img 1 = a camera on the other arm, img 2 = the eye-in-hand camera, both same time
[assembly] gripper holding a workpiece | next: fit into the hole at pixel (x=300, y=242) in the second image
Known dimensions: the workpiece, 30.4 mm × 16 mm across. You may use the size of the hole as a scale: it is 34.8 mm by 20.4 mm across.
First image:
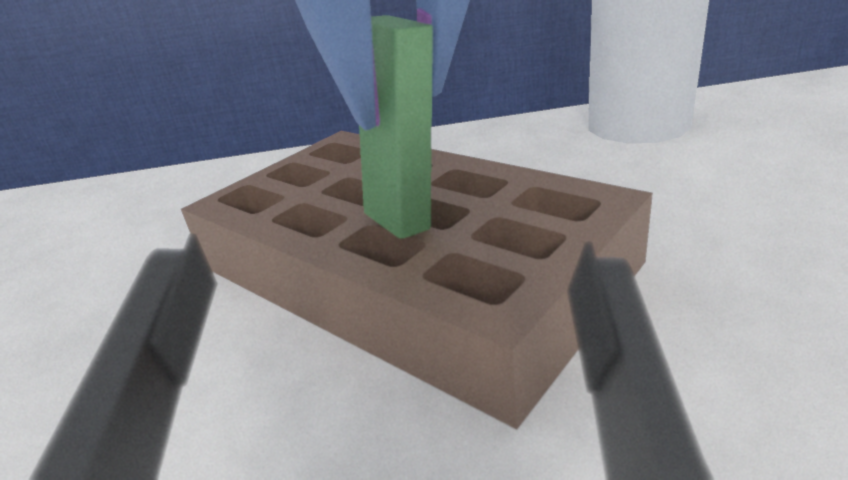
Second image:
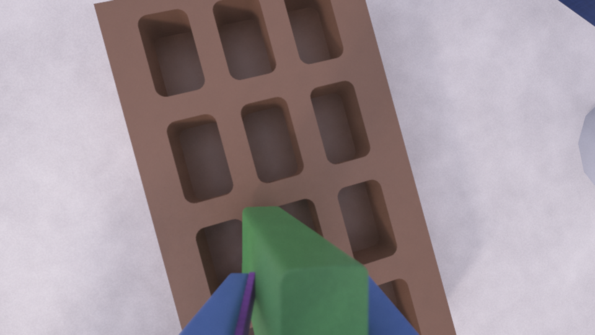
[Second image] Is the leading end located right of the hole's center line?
no
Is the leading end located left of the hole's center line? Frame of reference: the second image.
yes
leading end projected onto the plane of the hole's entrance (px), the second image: [261, 242]
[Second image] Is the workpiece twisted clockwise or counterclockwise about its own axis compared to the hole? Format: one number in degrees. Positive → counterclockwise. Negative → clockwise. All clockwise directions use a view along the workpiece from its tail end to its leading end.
-15
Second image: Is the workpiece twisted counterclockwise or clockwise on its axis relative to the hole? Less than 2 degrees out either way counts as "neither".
clockwise
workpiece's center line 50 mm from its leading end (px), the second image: [288, 290]
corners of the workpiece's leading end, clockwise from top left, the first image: [362, 212], [393, 202], [432, 228], [400, 239]
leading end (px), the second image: [261, 243]
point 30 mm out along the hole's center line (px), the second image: [312, 260]
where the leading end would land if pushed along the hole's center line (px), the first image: [397, 225]
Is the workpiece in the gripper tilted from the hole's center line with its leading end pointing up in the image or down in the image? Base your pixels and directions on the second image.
up
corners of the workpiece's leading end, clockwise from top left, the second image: [242, 207], [281, 205], [280, 278], [242, 282]
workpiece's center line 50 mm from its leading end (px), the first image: [393, 103]
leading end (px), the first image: [396, 220]
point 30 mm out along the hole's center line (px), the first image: [420, 148]
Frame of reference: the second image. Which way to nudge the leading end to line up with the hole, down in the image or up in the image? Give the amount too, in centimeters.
down, 0.05 cm
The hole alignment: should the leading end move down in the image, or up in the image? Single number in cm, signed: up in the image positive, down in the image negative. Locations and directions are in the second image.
-0.05
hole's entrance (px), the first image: [428, 211]
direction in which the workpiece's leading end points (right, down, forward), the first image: [0.00, 0.87, 0.49]
